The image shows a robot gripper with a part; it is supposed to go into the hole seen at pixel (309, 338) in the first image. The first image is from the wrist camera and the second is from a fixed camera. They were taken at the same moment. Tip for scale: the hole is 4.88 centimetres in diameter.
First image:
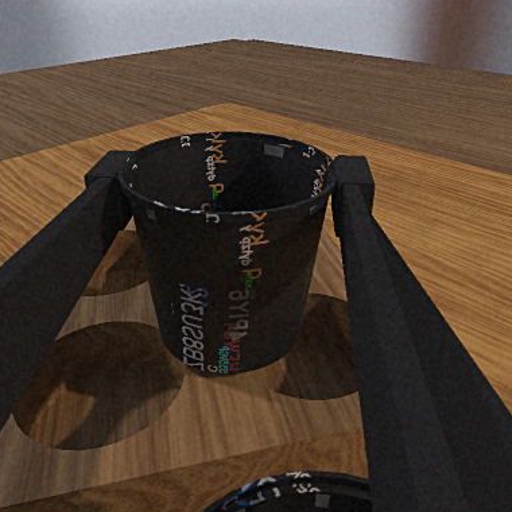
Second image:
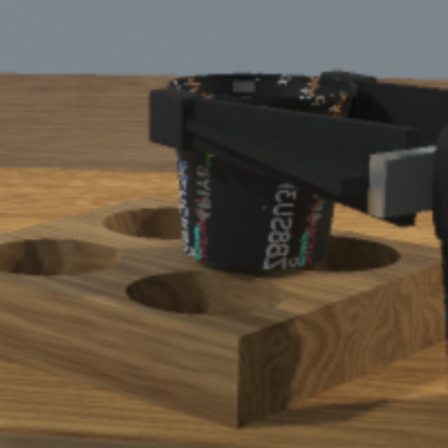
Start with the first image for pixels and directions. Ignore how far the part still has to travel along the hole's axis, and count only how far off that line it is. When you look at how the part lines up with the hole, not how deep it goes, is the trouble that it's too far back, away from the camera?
Yes
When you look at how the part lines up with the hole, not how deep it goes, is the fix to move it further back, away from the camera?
No
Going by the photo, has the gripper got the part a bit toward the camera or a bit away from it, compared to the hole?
A bit away from the camera, 4.3 mm.
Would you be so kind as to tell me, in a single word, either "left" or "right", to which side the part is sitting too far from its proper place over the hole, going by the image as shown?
left
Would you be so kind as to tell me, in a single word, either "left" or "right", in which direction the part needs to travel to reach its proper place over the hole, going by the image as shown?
right
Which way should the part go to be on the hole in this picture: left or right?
right
